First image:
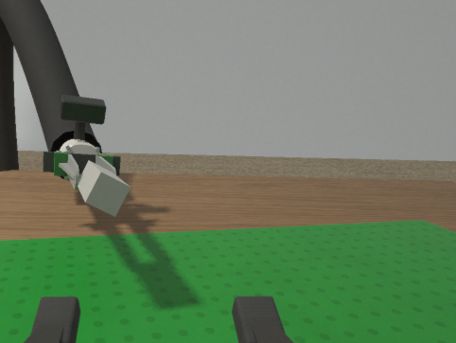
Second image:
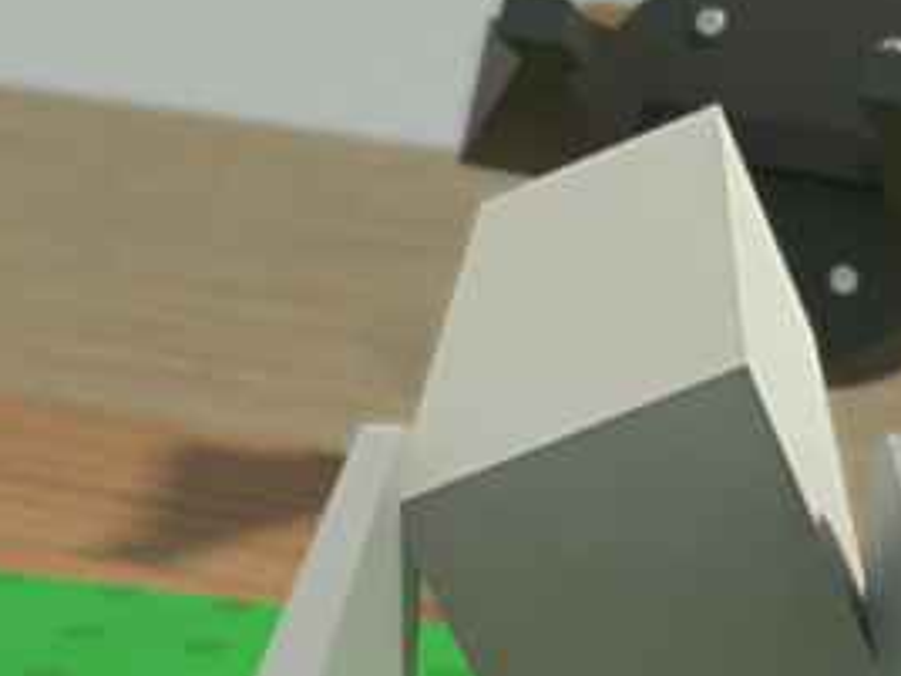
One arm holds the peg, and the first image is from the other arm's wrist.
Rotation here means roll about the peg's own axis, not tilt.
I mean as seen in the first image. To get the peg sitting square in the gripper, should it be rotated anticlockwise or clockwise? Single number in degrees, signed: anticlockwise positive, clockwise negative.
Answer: 24
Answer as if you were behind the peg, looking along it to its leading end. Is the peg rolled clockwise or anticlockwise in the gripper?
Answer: Anticlockwise
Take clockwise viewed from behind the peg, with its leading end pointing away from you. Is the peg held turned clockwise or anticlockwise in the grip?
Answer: Anticlockwise
